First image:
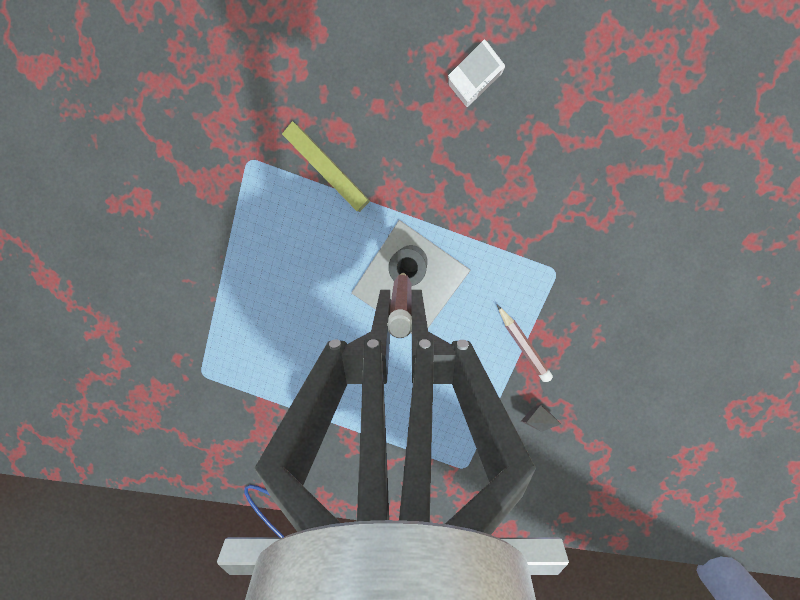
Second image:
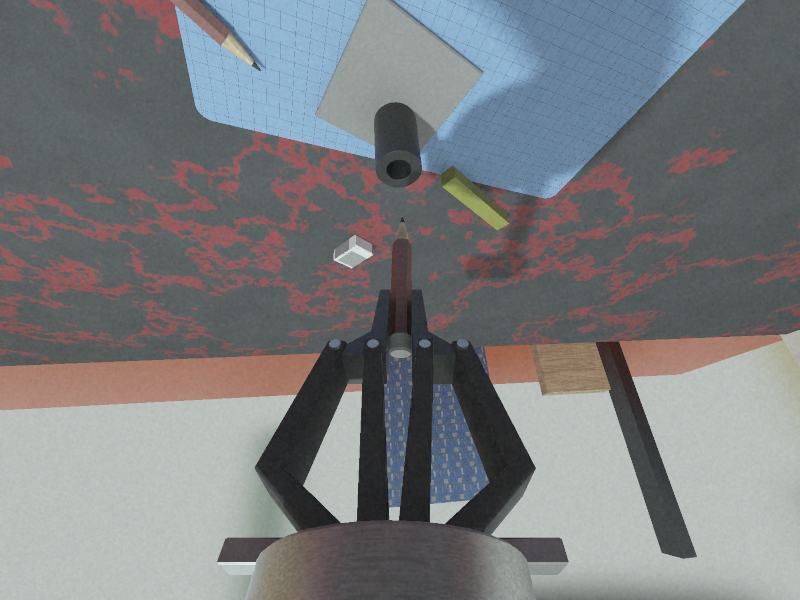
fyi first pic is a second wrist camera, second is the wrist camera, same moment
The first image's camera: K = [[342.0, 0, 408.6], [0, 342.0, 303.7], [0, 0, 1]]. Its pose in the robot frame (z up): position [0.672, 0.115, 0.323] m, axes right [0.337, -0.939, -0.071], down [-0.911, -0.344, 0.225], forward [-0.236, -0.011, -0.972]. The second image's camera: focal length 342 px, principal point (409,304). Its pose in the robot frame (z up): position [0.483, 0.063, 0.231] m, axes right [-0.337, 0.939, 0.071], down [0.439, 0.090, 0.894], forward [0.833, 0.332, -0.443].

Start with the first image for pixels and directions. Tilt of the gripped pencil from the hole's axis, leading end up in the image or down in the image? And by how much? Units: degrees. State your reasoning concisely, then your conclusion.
Leading end at (403,273)
50 mm back along its center line: (401,297)
If it were straight, that would be at (395,285)
The difference has a component of 11.3 px down in the image
At about 1.81 px/mm, that's 11.3 / 1.81 = 6.2 mm
Its rear end leans asin(6.2 / 50) = 7° that way, so its leading end points up in the image
Answer: up, 7°
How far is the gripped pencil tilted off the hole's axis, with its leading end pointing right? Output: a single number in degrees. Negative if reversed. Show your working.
Leading end at (403,273)
50 mm back along its center line: (401,297)
If it were straight, that would be at (395,285)
The difference has a component of 6.4 px right
At about 1.83 px/mm, that's 6.4 / 1.83 = 3.5 mm
Its rear end leans asin(3.5 / 50) = 4° that way, so its leading end points left
Answer: -4
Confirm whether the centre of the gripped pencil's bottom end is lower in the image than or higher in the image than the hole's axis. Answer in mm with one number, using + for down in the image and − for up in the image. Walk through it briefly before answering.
Leading end at (403,273), hole at (407,267)
Gap along the axis ≈ 38.6 mm
Pushed straight in, it lands at (407,266)
Its miss has a component of 1.5 px up in the image
Scale that way ≈ 1.26 px/mm
Offset = 1.5 / 1.26 = 1.2 mm
Answer: -1.2
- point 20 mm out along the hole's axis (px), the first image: (405,271)
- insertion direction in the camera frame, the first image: [0.07, -0.23, 0.97]
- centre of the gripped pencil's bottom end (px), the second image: (402,217)
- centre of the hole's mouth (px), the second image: (398,170)
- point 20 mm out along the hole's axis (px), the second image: (400,193)
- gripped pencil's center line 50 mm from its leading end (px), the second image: (401,283)
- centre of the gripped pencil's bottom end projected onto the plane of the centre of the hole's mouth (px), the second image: (398,172)
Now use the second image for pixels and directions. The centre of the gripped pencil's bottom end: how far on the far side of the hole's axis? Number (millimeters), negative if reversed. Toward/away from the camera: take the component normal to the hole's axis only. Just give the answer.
1.2
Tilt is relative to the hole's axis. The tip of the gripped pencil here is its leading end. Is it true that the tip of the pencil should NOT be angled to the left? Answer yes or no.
no
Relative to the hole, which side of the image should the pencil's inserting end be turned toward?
Left
